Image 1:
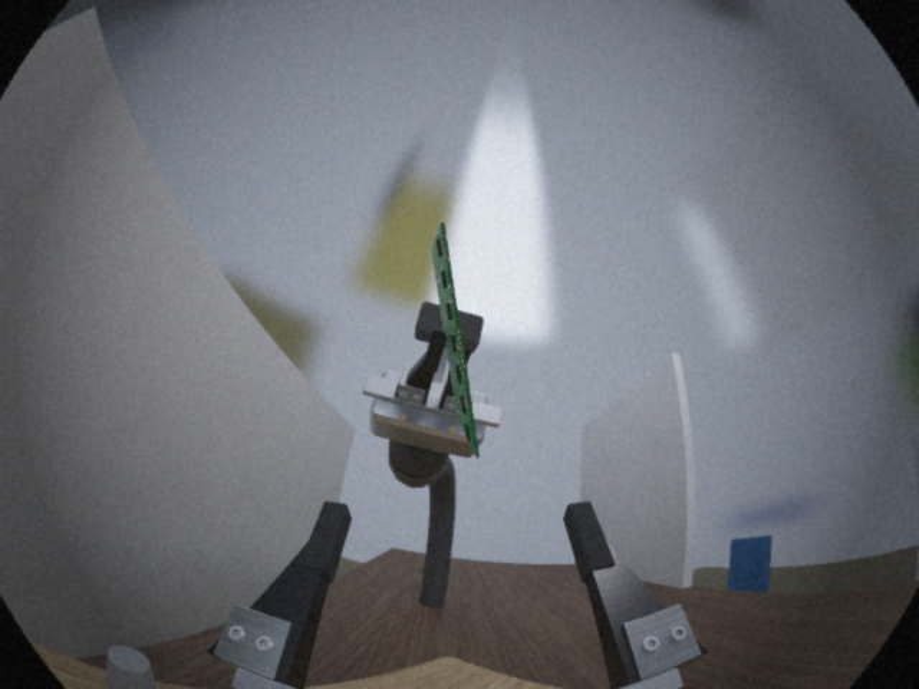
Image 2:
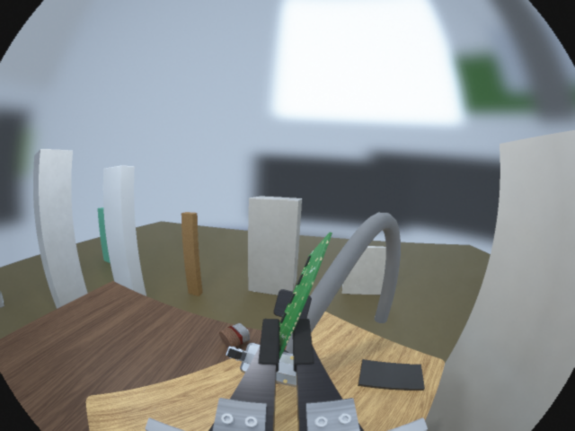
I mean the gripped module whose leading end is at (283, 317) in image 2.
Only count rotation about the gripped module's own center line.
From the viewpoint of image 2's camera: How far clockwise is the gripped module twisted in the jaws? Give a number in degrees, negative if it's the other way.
+24
